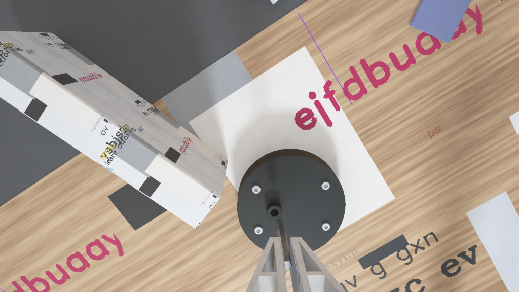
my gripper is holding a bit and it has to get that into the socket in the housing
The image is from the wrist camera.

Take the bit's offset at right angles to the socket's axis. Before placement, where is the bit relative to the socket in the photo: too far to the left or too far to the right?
It's too far to the right.
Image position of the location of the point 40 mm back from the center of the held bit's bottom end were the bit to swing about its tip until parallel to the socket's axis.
(286, 263)
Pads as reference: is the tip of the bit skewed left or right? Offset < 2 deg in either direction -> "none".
none
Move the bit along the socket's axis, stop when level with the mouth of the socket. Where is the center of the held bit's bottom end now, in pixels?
(279, 216)
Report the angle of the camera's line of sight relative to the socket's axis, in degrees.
25 deg
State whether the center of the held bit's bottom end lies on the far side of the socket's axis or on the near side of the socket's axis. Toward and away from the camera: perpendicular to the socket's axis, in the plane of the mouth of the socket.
far side
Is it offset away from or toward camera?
Away
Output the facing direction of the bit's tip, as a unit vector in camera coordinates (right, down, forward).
[-0.02, -0.23, 0.97]
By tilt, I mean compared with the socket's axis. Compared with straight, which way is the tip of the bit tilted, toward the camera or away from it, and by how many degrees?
Away from the camera, 2°
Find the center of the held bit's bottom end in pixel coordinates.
(279, 222)
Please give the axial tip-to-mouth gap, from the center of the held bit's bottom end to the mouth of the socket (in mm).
6.5 mm
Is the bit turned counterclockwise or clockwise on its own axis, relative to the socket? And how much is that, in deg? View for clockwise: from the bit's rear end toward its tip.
Unclear from this view: probably between 30 deg clockwise and 1 deg counterclockwise. I'd look again from closer, or from another side.
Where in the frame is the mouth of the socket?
(274, 213)
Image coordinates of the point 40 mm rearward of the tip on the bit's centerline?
(286, 260)
